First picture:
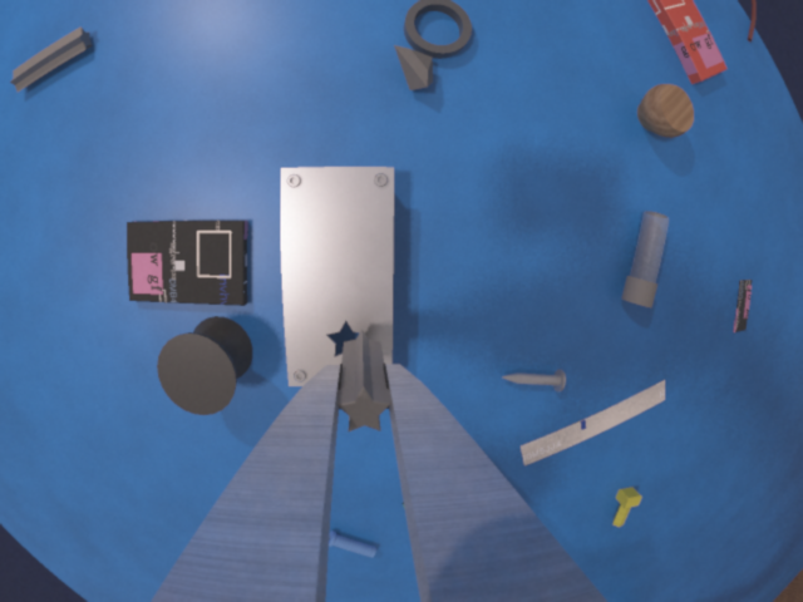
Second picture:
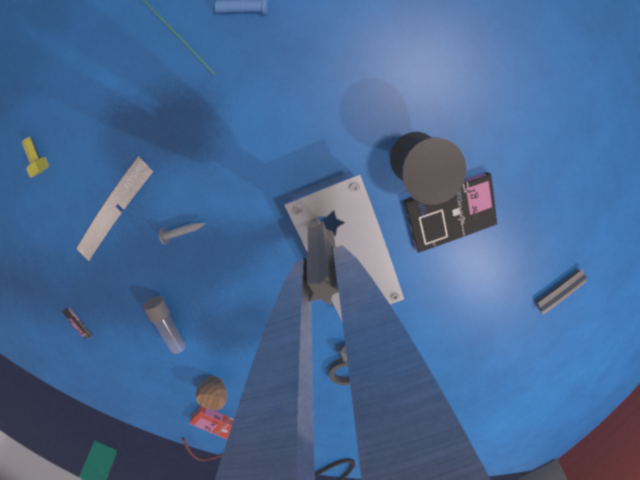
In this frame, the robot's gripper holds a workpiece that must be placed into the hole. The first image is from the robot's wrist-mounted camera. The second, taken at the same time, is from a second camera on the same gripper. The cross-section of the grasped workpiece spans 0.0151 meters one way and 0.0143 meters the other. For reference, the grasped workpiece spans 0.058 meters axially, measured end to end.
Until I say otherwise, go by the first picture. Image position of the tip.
[362, 347]
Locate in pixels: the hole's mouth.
[346, 340]
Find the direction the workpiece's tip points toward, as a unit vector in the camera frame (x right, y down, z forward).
[-0.10, -0.20, 0.97]
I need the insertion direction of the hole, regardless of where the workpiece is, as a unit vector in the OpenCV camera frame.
[-0.10, -0.20, 0.97]
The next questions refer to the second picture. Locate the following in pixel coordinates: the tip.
[319, 233]
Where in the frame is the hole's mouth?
[330, 223]
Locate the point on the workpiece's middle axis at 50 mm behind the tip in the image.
[322, 281]
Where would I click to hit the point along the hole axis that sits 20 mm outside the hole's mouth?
[332, 238]
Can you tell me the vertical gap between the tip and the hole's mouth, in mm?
8 mm
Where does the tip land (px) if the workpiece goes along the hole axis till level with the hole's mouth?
[319, 227]
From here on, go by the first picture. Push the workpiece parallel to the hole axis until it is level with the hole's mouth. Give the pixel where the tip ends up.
[362, 341]
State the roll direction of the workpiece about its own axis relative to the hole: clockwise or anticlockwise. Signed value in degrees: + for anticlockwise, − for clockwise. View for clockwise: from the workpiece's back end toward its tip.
0
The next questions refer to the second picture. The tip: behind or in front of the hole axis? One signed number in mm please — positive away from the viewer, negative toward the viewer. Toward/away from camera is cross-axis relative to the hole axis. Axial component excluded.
2
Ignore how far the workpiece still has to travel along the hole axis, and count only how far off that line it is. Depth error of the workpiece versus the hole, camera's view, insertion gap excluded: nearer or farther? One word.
farther
